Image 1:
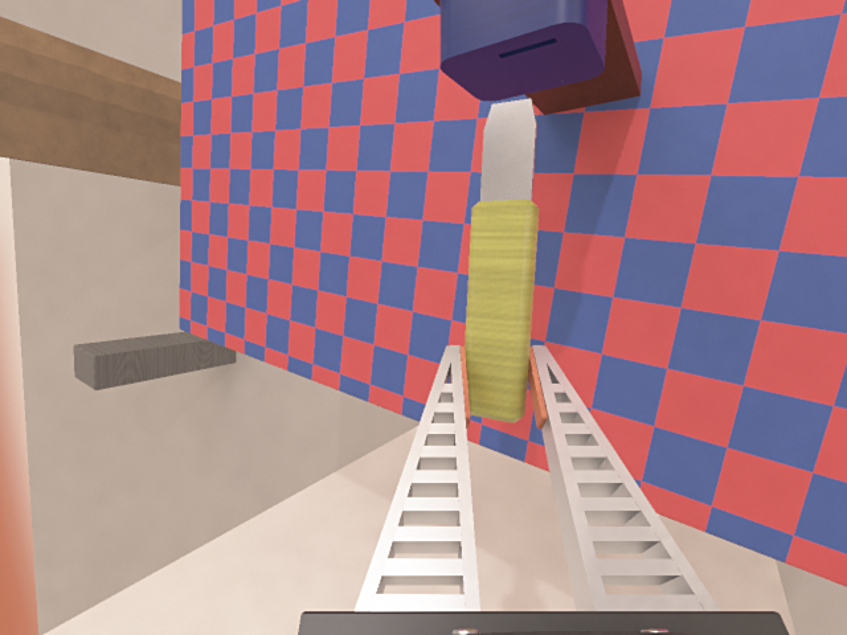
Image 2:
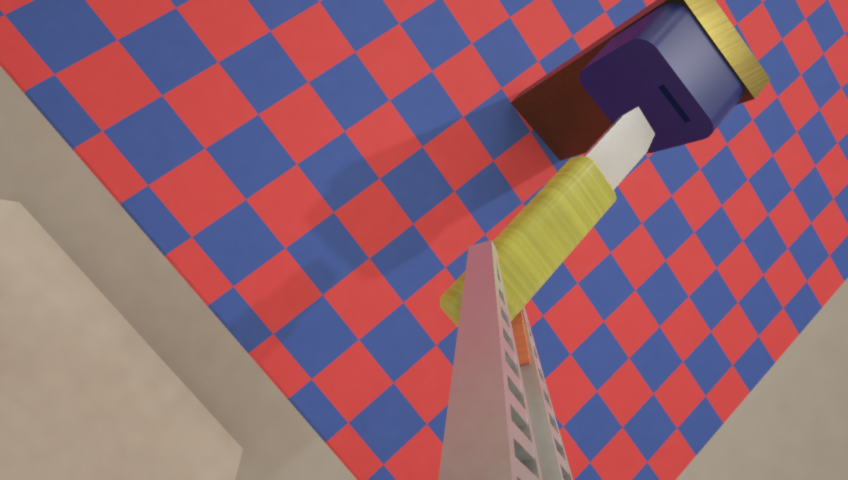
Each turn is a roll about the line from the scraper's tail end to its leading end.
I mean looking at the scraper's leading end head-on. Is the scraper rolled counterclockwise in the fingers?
no
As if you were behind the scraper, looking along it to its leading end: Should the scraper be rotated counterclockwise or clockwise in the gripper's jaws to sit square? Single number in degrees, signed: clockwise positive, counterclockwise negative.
27
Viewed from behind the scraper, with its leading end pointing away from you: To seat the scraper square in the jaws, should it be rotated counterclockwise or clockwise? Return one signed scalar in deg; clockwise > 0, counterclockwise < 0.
27
